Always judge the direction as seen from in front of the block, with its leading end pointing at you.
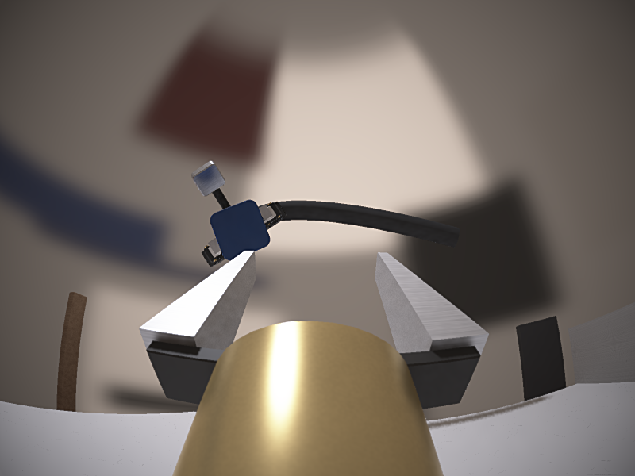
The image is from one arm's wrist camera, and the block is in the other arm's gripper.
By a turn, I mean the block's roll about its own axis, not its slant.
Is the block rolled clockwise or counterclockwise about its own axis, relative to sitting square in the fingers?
clockwise
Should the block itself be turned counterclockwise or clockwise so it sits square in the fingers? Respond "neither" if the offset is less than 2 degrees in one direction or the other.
counterclockwise
